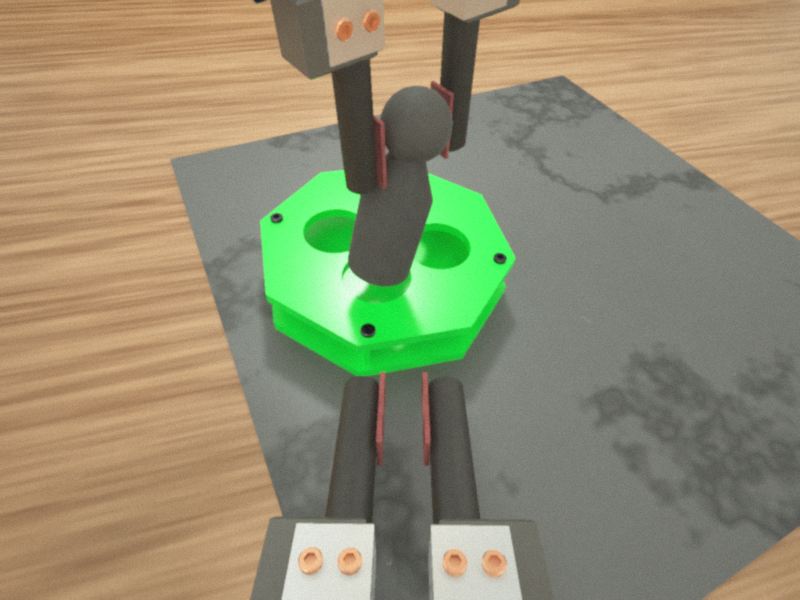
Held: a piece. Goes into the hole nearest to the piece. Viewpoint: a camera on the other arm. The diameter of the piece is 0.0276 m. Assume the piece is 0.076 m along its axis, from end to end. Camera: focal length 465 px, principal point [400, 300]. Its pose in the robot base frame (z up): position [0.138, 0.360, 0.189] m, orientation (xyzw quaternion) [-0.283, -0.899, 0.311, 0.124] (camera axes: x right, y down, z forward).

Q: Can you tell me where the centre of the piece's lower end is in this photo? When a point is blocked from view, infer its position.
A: [378, 265]
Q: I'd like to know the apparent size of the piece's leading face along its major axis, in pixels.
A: 61
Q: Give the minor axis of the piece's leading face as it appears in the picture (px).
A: 39
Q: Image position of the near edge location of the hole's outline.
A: [376, 303]
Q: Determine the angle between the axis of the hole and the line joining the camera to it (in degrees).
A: 42
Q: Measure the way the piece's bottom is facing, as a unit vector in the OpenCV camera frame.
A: [-0.23, 0.69, 0.68]
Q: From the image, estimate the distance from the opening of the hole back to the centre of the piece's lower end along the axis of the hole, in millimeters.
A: 15.0
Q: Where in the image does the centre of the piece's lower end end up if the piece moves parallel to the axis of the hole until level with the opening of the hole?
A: [378, 287]
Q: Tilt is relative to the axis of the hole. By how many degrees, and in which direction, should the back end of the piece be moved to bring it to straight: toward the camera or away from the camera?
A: 6°, toward the camera
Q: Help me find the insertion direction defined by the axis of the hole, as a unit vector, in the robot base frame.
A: [0.00, 0.00, -1.00]
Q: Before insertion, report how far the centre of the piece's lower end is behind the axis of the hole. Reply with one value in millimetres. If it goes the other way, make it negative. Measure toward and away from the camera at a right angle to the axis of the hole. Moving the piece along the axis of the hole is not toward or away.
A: -7.2
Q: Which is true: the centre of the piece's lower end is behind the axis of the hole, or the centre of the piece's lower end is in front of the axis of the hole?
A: in front
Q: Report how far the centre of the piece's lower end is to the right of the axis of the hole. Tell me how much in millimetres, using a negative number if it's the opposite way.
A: 0.8
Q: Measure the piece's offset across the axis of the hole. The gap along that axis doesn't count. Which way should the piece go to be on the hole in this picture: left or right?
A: left
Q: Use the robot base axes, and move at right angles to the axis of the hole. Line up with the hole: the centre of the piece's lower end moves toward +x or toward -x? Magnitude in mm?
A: 3.4 mm -x
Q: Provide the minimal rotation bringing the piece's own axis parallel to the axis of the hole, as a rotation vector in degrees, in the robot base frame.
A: [1, 12, 0]
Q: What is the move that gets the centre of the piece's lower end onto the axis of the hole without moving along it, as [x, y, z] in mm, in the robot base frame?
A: [-3.4, -6.4, 0.0]
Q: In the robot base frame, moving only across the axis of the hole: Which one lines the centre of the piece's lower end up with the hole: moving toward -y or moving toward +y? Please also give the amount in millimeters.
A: 6.4 mm -y
